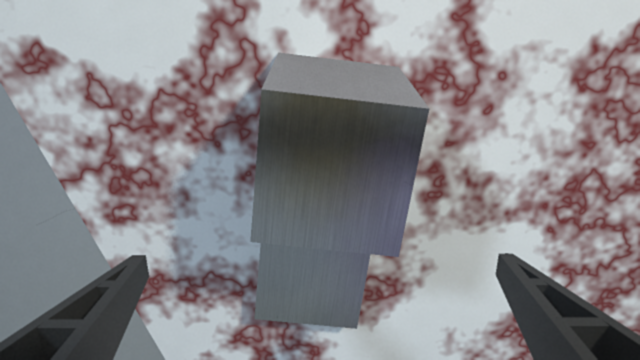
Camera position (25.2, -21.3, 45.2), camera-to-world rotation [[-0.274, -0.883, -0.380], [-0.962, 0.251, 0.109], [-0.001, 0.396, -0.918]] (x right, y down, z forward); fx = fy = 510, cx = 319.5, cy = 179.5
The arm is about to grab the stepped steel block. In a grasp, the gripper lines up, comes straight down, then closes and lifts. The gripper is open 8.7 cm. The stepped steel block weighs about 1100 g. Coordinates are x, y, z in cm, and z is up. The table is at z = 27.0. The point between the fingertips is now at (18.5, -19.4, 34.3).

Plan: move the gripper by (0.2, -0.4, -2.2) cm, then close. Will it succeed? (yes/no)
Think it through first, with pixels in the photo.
Open fingertips: (184, 215) and (486, 213)
Their height above the table: 5.1 cm
Way in: clear.
The fingers overlap it by 0.4 cm from their tips.
Width at the pads: 4.3 cm
Once gripped, the pads press on it about 5° from head-on.
Weight: about 1100 g
Center of mass: (327, 173), 0.1 cm horizontally from the middle of where it's gripped
The pads can hold that.
Answer: yes
